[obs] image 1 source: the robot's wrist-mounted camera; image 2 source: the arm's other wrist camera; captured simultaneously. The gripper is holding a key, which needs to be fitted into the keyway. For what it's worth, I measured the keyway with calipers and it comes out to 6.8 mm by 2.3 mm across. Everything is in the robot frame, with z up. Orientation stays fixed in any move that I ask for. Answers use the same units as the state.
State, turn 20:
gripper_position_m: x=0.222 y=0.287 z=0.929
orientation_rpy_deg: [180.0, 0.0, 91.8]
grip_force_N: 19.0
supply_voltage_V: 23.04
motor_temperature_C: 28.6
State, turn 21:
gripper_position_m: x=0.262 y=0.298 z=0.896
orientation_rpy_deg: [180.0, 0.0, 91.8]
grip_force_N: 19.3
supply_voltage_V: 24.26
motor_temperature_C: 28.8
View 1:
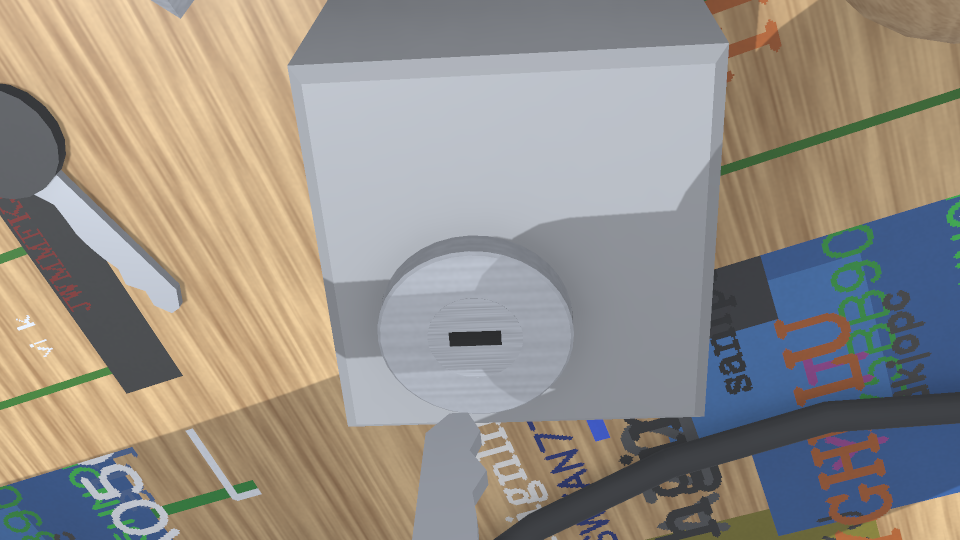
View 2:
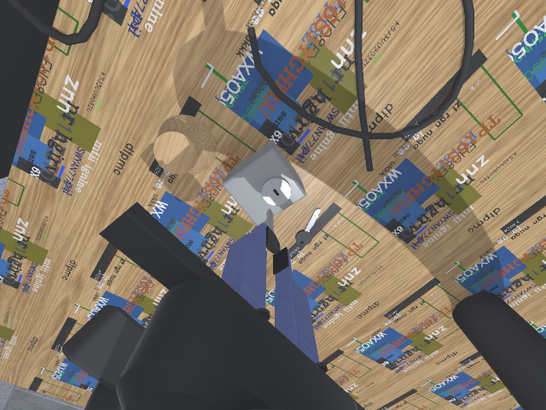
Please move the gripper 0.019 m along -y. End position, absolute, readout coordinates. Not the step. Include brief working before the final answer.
Now at x=0.262 y=0.298 z=0.896
Move by x=0.000 y=-0.019 z=0.000
x: 0.262 + 0.000 = 0.262
y: 0.298 - 0.019 = 0.279
z: 0.896 + 0.000 = 0.896
Final answer: x=0.262 y=0.279 z=0.896

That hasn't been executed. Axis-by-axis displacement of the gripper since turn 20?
x=0.040 y=0.011 z=-0.033

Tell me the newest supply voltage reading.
24.26 V
